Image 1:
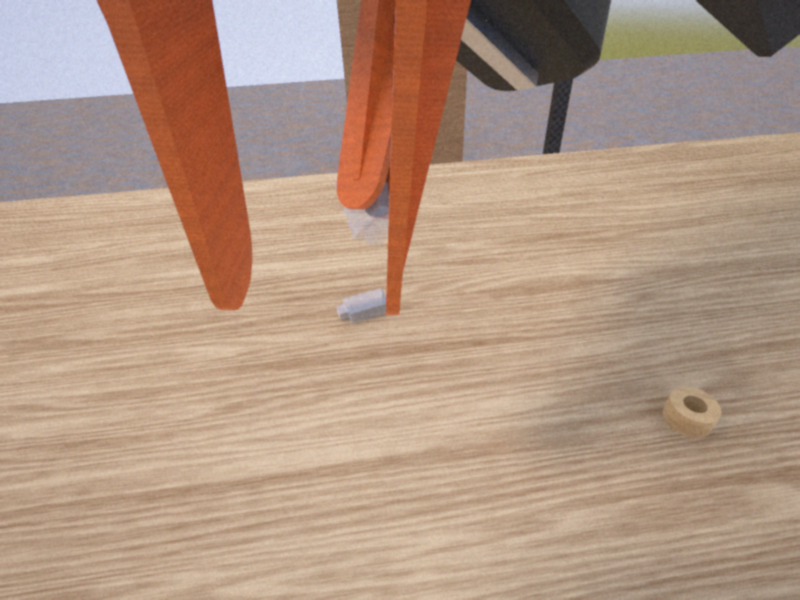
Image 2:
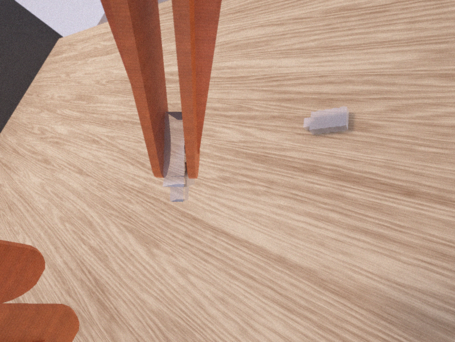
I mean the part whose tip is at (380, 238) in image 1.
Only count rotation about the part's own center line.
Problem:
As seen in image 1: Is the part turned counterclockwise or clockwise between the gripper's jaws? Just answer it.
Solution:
counterclockwise
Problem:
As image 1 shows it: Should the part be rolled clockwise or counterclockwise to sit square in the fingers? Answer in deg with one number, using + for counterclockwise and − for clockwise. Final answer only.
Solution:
-7
